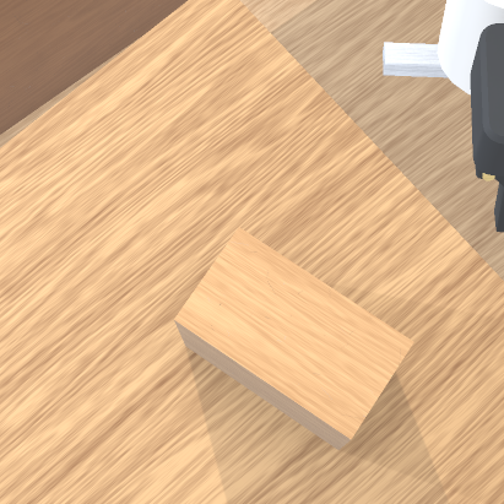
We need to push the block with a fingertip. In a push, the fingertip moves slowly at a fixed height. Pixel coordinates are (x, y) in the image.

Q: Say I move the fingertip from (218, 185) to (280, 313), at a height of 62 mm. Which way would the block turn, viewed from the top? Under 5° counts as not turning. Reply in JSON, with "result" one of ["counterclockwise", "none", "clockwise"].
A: {"result": "none"}
